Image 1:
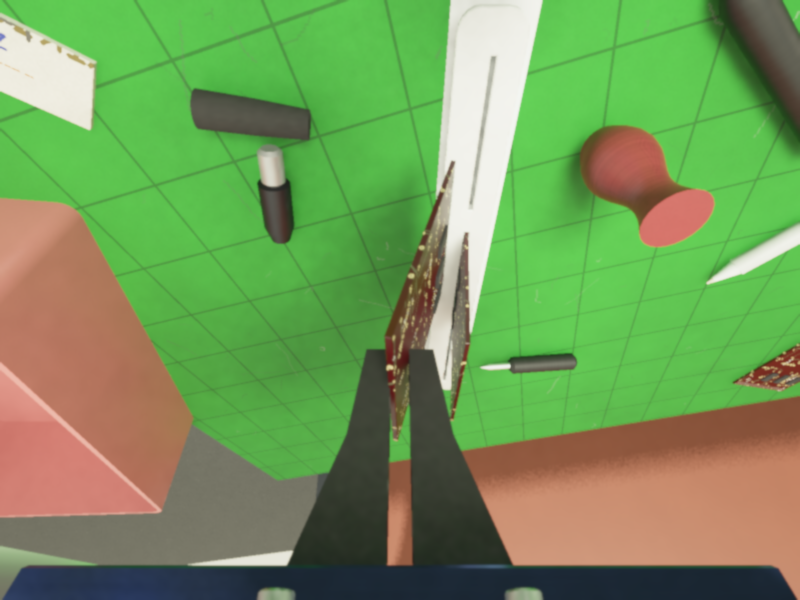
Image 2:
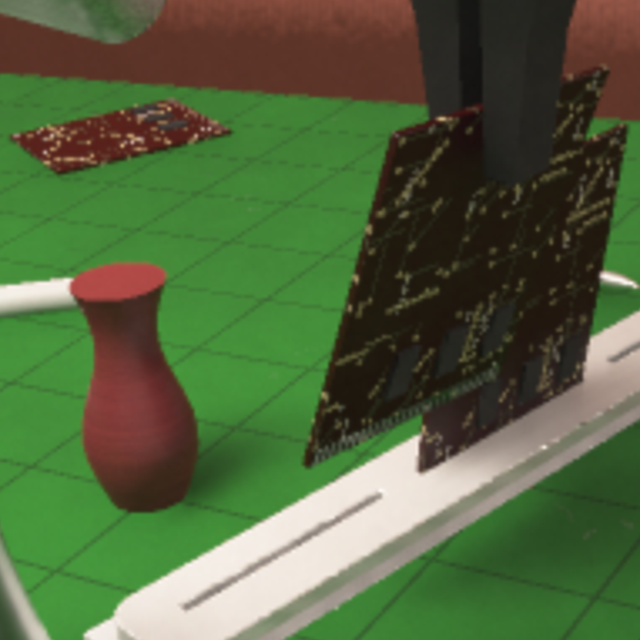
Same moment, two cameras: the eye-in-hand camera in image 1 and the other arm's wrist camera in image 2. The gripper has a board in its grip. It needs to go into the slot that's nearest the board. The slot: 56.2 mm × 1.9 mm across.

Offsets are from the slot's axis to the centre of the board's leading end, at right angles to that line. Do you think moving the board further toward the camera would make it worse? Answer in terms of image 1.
No

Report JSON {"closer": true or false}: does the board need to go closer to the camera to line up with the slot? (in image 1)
{"closer": true}

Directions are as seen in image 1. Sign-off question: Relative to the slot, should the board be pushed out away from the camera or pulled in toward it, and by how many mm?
In toward the camera, 19.6 mm

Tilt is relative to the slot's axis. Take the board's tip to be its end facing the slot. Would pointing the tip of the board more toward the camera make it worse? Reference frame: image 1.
Yes

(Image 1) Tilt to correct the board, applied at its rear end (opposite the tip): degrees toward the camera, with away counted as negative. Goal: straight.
3°

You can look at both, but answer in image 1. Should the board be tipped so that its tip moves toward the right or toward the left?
Its tip should move toward the left.

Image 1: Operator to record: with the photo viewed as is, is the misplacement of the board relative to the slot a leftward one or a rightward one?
Leftward

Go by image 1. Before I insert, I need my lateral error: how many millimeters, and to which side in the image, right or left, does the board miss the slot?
12.3 mm, left

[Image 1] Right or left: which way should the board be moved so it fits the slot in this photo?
right
